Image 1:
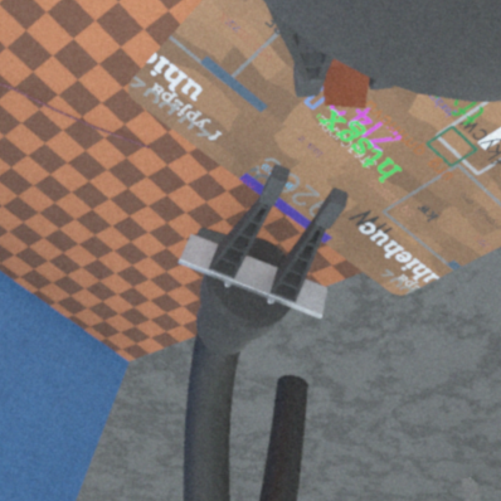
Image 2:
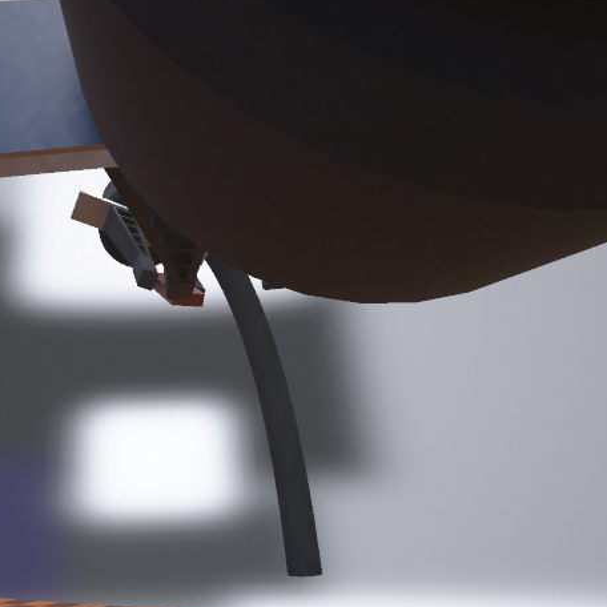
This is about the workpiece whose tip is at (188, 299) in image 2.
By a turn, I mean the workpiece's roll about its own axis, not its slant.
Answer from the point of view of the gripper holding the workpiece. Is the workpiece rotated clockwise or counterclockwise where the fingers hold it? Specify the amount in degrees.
Clockwise, 13°
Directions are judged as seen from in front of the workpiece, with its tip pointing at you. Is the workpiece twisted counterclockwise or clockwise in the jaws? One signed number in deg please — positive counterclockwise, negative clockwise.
13
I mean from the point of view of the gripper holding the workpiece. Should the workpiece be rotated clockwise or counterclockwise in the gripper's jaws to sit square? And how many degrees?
Counterclockwise, 13°
